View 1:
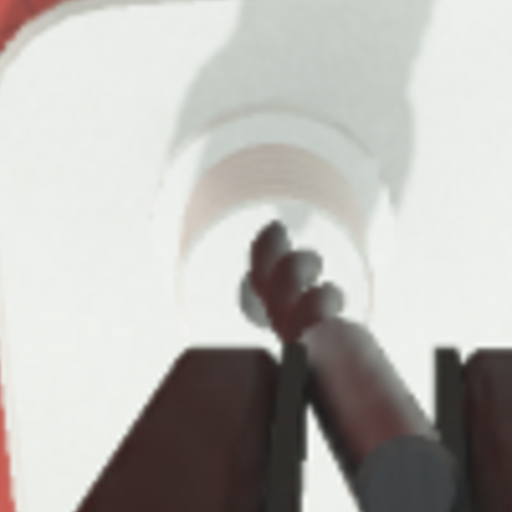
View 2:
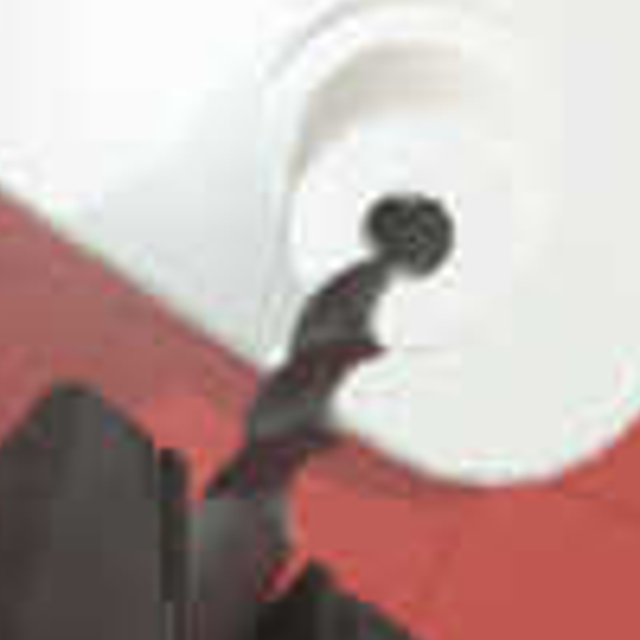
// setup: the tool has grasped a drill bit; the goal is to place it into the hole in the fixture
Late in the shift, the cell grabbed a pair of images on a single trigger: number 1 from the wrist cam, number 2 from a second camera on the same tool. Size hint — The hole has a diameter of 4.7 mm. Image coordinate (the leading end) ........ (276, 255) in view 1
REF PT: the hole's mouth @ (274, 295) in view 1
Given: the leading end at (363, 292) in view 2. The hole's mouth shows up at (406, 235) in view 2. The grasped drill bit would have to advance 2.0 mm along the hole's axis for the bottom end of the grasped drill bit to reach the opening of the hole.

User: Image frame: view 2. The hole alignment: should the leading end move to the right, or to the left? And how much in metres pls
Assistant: Right, 0.0019 m

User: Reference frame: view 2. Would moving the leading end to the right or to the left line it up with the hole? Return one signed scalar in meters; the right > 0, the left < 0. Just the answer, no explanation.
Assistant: 0.0019

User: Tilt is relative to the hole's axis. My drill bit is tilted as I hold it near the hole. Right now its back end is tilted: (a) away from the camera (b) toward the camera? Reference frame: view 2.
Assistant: a

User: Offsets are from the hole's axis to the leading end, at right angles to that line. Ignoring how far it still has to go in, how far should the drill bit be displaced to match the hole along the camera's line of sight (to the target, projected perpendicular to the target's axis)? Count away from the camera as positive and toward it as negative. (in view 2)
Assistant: -2.5 mm

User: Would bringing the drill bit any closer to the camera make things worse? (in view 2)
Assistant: No

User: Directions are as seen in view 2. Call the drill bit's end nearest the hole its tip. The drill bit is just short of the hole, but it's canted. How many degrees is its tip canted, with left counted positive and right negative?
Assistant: -8°
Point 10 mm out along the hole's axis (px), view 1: (276, 344)
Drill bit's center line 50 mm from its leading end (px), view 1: (390, 455)
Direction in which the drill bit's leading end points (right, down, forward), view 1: [-0.15, -0.12, 0.98]
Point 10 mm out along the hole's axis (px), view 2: (403, 298)
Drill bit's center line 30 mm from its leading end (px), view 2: (240, 536)
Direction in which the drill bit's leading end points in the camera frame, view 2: [0.19, -0.30, 0.93]
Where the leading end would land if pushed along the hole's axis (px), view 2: (364, 280)
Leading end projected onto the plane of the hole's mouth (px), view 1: (276, 247)
